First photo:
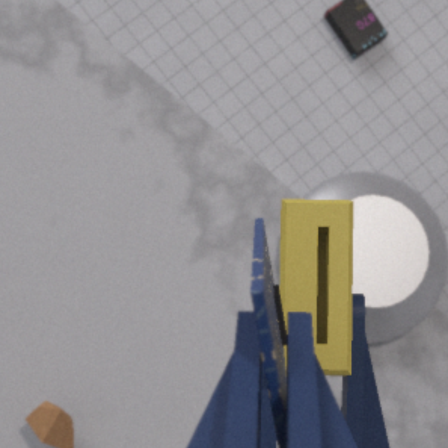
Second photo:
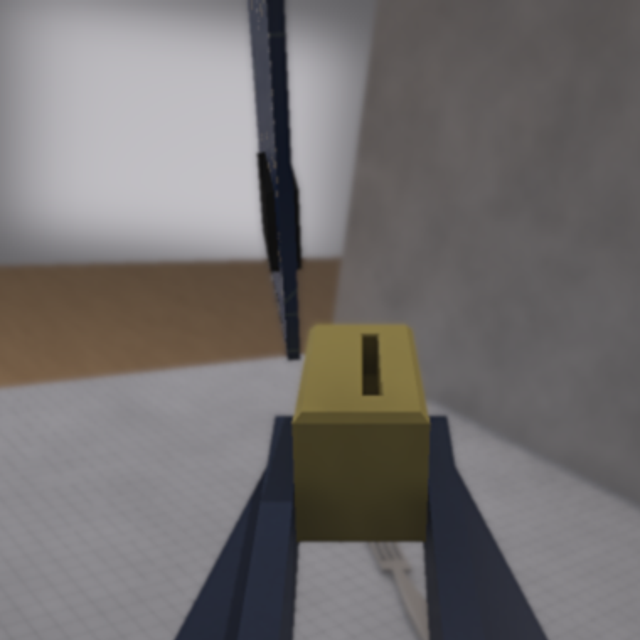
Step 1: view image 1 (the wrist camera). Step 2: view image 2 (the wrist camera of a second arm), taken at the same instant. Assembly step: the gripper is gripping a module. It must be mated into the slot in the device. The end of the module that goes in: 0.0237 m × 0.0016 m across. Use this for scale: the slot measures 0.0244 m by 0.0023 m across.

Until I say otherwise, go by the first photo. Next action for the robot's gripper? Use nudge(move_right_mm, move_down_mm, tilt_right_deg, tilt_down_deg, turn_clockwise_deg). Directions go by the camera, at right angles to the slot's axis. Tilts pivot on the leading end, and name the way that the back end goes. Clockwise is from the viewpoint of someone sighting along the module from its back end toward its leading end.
nudge(11.2, 0.6, 0, -21, 11)

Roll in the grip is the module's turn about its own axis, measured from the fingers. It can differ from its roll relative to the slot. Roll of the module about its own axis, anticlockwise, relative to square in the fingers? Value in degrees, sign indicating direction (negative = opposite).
10.3

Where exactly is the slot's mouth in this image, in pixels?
(322, 285)

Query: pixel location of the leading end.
(269, 277)

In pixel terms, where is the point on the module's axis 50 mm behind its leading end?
(271, 356)

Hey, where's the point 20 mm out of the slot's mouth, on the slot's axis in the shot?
(330, 271)

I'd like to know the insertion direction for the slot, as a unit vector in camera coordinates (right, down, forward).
[0.00, 0.03, 1.00]

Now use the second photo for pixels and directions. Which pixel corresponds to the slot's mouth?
(371, 361)

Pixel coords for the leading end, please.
(282, 302)

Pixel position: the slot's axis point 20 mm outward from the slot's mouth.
(371, 200)

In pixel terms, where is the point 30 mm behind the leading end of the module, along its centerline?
(267, 55)

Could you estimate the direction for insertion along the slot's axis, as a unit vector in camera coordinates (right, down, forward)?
[0.00, 0.91, 0.43]

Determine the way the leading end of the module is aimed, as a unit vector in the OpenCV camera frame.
[-0.01, 0.70, 0.72]

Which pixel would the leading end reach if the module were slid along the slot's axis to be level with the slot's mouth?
(284, 360)

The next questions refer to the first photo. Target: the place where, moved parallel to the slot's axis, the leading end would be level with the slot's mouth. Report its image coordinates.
(269, 282)
